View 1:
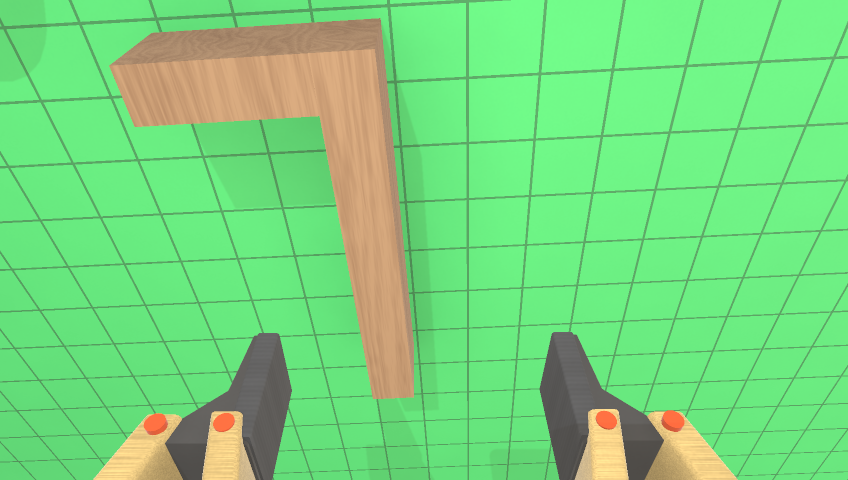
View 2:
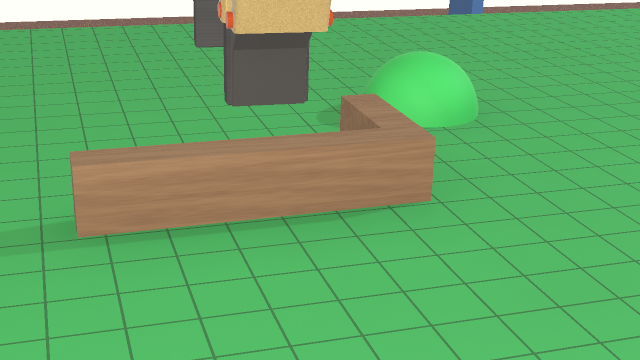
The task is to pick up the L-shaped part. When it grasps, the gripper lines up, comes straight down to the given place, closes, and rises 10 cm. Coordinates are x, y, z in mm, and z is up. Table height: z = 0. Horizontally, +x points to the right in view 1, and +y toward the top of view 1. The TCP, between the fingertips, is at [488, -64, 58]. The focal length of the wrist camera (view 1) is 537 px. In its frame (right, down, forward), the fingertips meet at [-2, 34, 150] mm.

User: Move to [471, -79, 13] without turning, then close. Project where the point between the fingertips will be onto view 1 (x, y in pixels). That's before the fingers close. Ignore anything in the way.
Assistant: [371, 289]

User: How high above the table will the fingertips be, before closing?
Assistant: 13 mm

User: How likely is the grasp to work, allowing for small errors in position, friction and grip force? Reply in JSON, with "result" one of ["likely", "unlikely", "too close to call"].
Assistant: {"result": "likely"}
